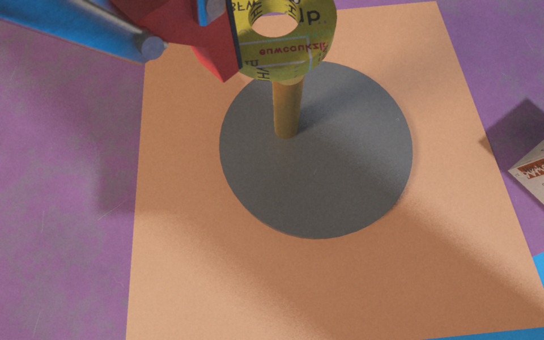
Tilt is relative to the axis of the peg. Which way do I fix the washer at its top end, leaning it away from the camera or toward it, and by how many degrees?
Away from the camera, 2°
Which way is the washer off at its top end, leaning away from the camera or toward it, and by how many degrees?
Toward the camera, 2°
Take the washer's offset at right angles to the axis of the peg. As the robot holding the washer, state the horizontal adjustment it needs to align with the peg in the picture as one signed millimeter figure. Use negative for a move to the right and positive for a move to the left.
-5.2 mm
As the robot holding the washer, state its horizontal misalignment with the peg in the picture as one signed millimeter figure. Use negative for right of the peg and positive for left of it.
+5.2 mm
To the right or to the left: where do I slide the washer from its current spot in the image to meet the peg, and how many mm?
To the right, 5.2 mm
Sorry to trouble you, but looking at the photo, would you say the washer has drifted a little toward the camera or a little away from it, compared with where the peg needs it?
toward
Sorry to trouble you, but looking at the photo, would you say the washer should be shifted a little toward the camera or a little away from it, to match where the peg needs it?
away
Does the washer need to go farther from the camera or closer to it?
Farther from the camera, by 7.5 mm.
